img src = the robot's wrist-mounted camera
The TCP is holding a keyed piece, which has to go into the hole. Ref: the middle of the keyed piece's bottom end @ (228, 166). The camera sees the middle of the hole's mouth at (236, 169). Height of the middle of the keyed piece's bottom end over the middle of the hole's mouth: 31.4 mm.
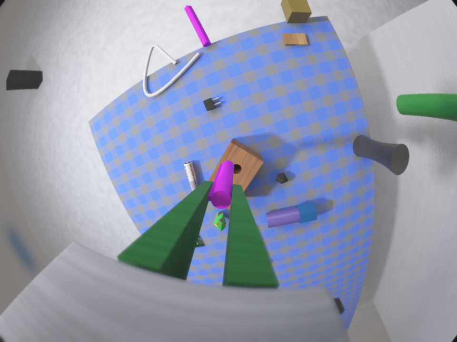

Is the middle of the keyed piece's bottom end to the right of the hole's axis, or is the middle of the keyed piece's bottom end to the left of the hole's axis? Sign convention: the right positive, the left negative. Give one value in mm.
-11
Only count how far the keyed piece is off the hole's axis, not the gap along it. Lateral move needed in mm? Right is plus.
11 mm
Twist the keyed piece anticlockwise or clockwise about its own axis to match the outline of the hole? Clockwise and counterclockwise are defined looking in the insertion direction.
Clockwise
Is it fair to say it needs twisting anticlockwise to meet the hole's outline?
No
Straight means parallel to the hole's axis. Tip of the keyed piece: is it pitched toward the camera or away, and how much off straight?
Away, 2°
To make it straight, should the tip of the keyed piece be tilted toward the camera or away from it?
The tip should be tilted 2° toward the camera.
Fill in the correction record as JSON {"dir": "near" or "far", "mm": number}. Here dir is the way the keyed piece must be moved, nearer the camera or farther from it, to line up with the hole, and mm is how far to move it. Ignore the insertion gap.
{"dir": "far", "mm": 10}
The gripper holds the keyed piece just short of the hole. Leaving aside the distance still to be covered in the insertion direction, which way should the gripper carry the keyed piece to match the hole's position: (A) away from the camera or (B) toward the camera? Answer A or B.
A
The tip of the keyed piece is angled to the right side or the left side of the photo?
It is angled to the left side.
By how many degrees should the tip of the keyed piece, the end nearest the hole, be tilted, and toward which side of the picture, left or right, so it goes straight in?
2° to the right
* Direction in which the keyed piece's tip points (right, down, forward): [0.05, -0.27, 0.96]
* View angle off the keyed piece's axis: 15°
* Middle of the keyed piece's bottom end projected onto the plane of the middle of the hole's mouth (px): (230, 160)
